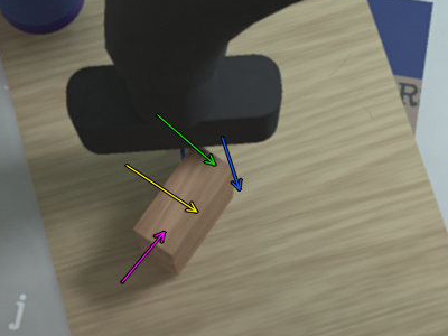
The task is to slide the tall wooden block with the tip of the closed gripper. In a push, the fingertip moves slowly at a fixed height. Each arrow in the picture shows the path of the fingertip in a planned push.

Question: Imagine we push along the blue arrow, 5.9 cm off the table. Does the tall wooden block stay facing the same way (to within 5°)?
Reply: No.
